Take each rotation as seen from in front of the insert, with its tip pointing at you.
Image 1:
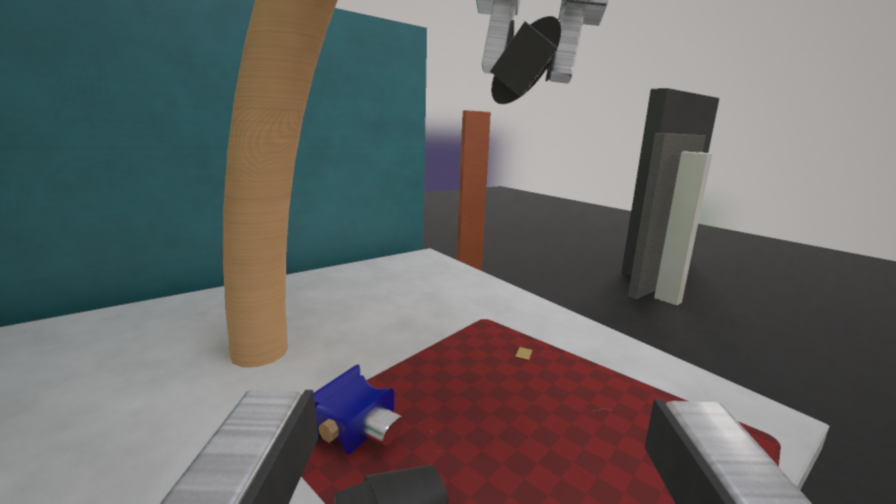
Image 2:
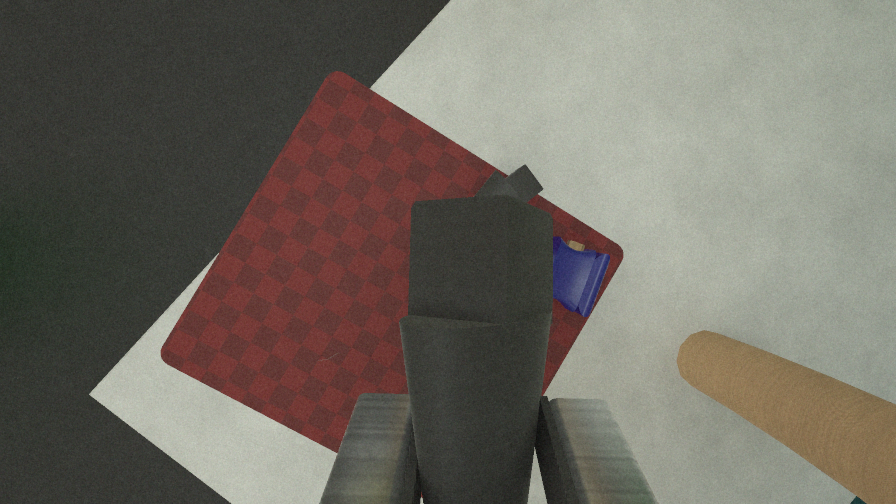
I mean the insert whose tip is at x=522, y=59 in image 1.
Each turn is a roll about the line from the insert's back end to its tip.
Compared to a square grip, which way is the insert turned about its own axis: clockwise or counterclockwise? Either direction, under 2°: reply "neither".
Clockwise

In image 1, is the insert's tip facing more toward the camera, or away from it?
Toward
